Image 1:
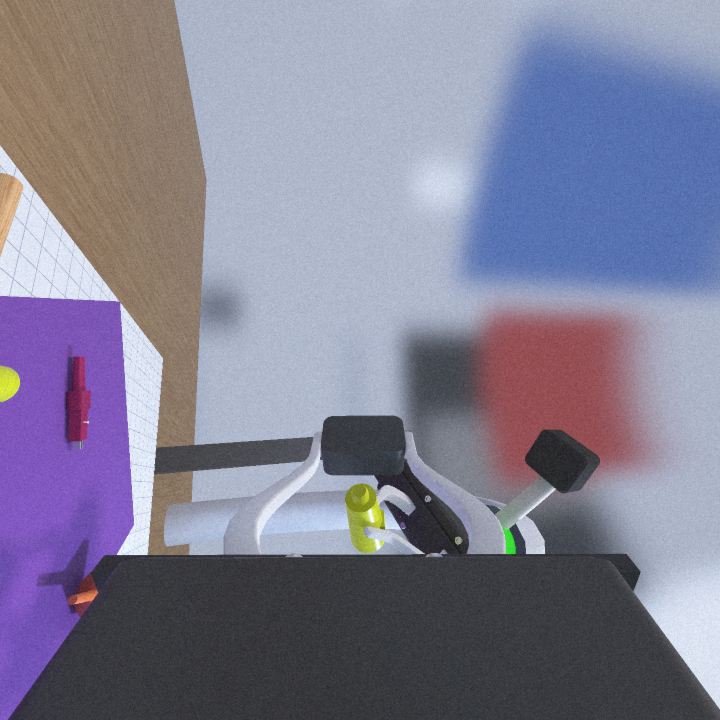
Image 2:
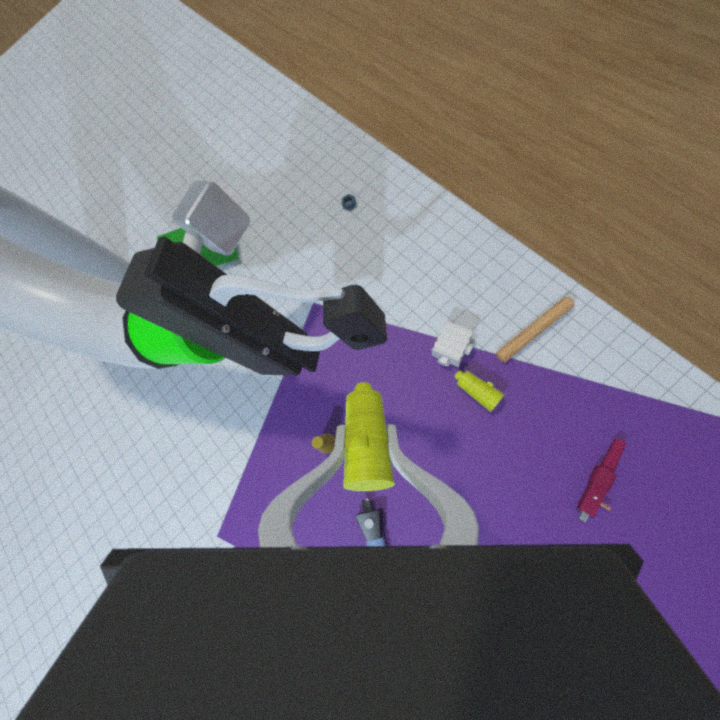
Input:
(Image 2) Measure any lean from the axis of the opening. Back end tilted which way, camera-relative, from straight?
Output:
Toward the camera.
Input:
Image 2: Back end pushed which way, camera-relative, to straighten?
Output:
Away from the camera.
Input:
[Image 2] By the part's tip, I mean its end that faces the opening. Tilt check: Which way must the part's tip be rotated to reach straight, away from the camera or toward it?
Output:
The tip must be rotated 7° toward the camera.
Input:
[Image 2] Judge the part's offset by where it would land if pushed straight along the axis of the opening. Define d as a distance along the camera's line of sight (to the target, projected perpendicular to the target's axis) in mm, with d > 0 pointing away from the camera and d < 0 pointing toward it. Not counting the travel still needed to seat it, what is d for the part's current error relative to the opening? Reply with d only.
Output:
-4.7
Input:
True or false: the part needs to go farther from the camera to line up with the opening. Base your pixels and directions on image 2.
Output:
True
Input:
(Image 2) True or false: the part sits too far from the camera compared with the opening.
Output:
False
